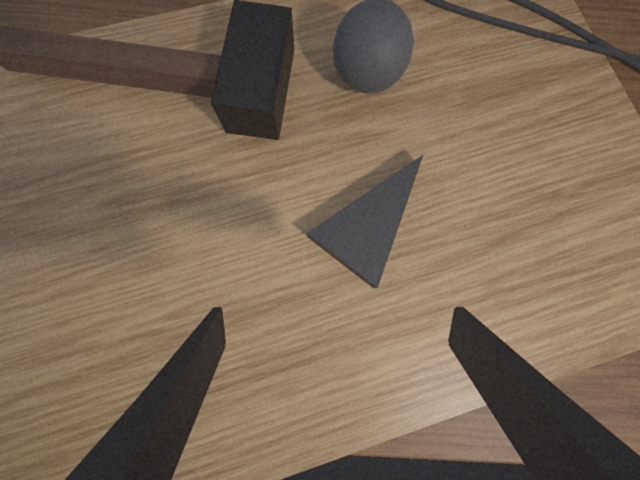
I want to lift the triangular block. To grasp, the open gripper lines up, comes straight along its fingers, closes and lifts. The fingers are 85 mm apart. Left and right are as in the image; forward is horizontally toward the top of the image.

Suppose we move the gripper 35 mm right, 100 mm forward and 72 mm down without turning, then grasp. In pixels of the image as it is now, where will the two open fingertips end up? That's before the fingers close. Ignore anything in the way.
(315, 163) and (438, 165)

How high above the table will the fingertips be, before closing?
31 mm

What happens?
The fingers miss it, and close on air.

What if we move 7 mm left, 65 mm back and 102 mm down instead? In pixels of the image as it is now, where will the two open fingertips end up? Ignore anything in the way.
(251, 411) and (377, 409)

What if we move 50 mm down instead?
(251, 316) and (407, 316)

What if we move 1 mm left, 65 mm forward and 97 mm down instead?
(267, 222) and (381, 222)

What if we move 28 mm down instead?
(242, 319) and (423, 319)

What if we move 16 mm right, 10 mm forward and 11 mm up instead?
(265, 297) and (508, 297)

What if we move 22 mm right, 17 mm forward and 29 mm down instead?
(290, 282) and (463, 282)

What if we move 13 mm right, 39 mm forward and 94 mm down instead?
(285, 256) and (403, 256)

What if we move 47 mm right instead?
(352, 325) and (573, 324)
